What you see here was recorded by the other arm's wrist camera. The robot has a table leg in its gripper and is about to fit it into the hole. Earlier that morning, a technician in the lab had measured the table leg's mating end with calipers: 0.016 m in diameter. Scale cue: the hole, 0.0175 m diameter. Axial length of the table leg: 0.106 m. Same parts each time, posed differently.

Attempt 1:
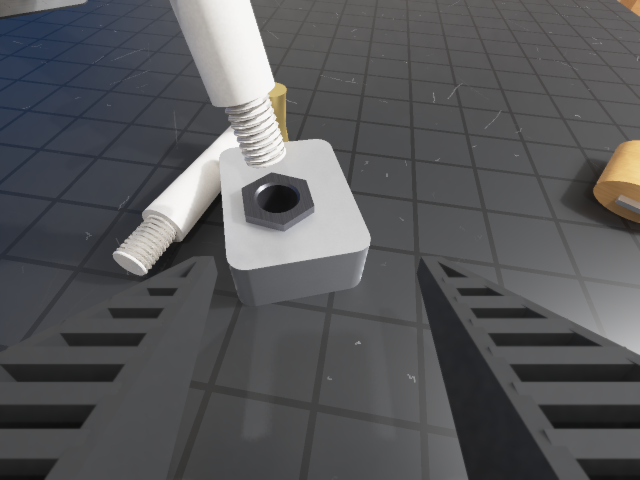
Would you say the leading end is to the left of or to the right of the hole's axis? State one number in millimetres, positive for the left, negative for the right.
3
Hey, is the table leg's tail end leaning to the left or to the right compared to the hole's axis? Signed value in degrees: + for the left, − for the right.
13
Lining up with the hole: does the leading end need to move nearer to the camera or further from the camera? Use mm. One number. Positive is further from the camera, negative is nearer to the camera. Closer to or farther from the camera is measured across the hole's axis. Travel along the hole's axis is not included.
1
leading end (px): [266, 157]
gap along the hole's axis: 21 mm

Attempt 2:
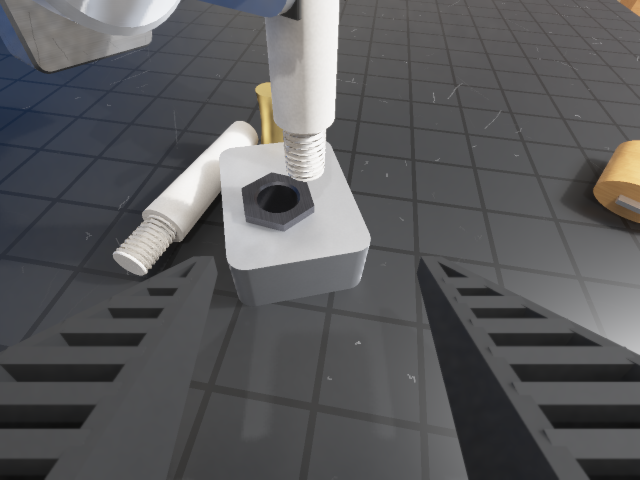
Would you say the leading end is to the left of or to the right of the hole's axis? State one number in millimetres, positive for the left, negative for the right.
-12
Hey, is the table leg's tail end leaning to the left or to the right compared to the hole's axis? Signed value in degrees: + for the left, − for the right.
2
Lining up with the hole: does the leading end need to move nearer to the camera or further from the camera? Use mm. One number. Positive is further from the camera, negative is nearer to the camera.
-3
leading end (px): [305, 169]
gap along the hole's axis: 12 mm

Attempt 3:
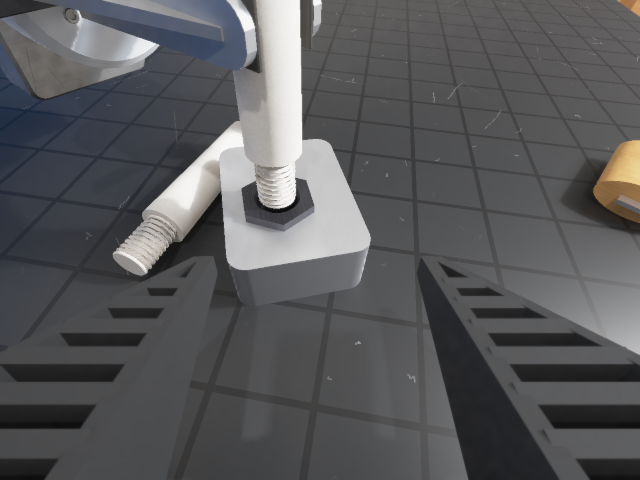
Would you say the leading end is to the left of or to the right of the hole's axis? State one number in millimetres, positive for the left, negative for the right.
0
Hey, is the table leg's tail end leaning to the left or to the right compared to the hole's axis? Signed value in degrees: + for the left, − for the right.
0
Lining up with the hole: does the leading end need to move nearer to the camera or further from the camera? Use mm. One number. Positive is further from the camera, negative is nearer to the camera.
0
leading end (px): [277, 196]
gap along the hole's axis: 0 mm

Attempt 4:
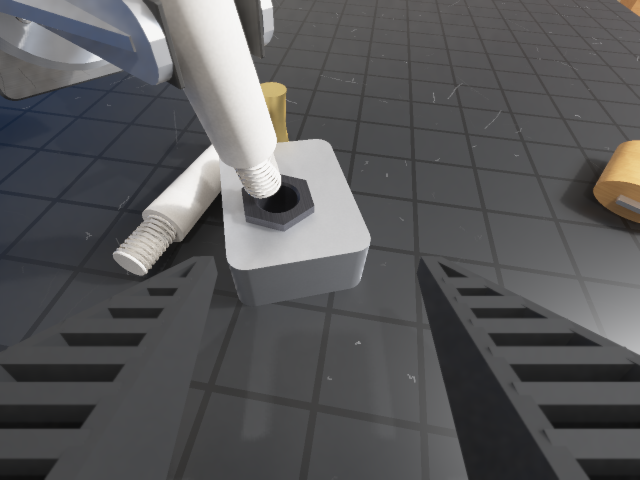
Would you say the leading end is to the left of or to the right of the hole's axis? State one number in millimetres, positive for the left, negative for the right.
5
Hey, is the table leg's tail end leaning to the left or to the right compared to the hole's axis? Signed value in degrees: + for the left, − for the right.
10
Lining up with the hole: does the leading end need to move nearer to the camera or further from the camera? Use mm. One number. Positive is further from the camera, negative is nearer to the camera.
-3
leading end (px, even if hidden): [263, 183]
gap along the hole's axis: 6 mm
